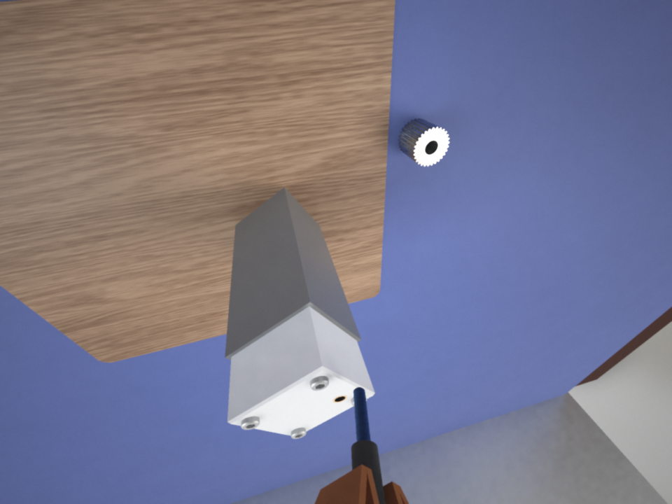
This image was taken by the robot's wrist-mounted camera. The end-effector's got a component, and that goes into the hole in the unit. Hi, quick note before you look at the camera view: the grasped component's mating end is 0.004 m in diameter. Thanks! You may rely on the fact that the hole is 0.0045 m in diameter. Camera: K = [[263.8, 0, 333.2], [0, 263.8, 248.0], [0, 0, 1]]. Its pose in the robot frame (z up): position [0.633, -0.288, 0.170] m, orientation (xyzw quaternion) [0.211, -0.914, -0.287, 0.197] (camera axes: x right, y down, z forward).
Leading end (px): (359, 389)
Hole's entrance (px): (340, 399)
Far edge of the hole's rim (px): (340, 401)
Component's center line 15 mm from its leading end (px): (363, 436)
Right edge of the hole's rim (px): (345, 397)
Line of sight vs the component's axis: 52°
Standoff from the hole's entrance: 4.8 mm
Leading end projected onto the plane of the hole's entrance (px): (354, 376)
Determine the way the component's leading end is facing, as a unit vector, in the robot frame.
[-0.34, 0.10, -0.94]
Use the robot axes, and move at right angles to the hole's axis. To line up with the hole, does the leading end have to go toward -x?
Yes
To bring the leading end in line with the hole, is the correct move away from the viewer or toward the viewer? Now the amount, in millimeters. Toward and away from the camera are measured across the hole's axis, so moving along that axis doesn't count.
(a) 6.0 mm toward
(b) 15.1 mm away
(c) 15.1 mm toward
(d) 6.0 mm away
b
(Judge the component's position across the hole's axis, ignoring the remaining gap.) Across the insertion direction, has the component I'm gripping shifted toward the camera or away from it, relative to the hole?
It has shifted toward the camera.
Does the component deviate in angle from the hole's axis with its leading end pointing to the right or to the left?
Right
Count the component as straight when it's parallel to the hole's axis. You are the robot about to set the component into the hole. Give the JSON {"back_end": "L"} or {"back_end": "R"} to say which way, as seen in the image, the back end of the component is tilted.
{"back_end": "L"}
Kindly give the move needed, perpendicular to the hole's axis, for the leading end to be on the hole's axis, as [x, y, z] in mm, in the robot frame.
[-3.8, 16.3, 0.0]
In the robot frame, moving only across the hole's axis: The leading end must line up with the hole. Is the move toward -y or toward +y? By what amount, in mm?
16.3 mm +y
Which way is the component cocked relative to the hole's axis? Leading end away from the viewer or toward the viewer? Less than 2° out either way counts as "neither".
Away
